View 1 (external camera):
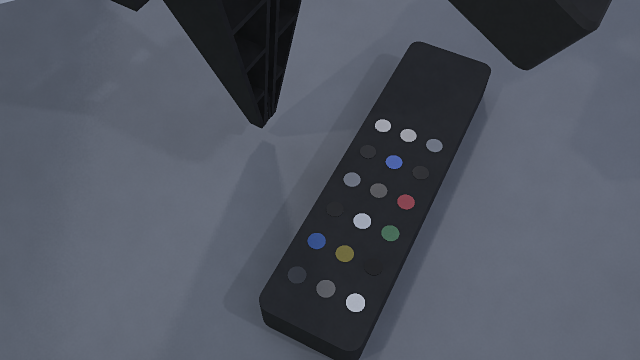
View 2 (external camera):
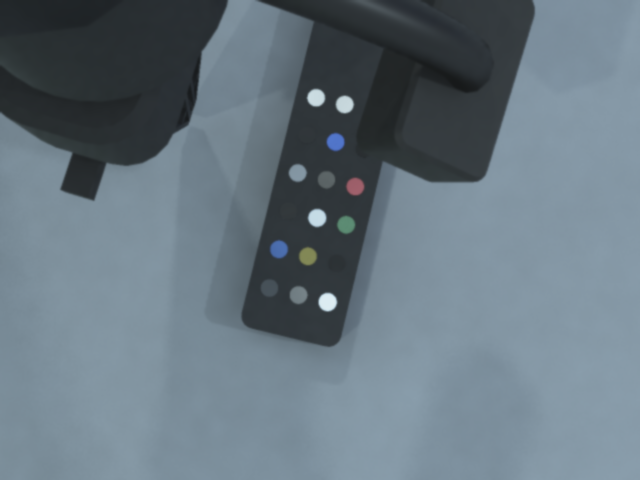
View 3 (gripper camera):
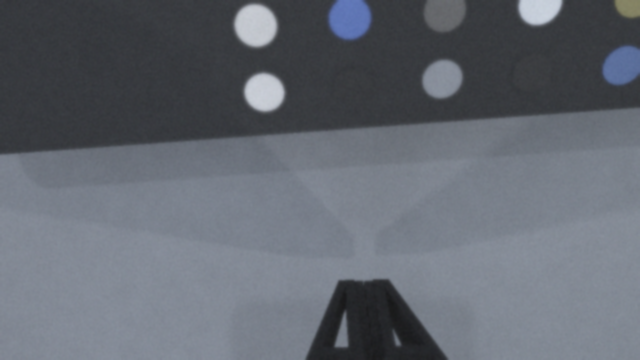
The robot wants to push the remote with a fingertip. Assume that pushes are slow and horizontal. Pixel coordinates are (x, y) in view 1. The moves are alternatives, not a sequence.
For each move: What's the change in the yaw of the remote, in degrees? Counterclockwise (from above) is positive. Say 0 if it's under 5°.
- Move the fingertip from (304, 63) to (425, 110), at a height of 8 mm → -15
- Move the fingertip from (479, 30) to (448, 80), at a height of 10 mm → 0
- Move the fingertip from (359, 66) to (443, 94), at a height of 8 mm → -17
